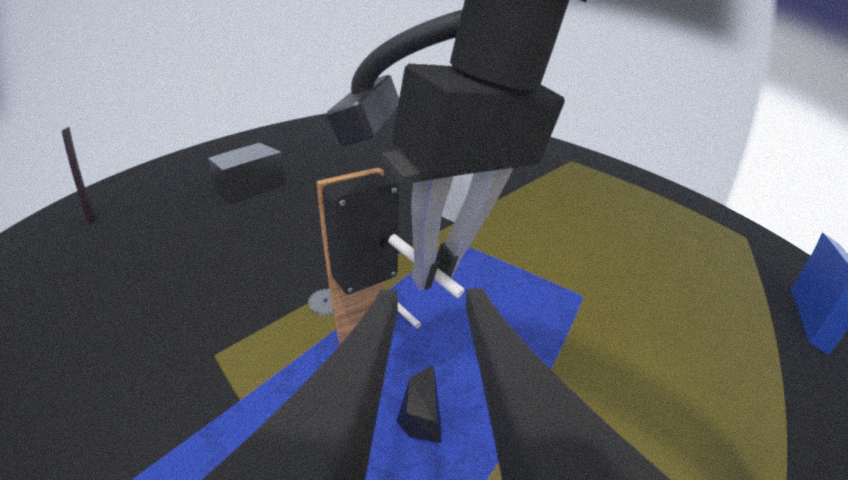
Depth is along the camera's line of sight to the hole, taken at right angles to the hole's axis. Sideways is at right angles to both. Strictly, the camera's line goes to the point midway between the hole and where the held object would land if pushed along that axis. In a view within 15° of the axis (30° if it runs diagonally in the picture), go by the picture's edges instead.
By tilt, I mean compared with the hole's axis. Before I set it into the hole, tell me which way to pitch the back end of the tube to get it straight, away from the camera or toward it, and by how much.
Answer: Toward the camera by 14°
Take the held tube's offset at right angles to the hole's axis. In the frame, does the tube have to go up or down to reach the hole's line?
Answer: It has to go down in the frame.
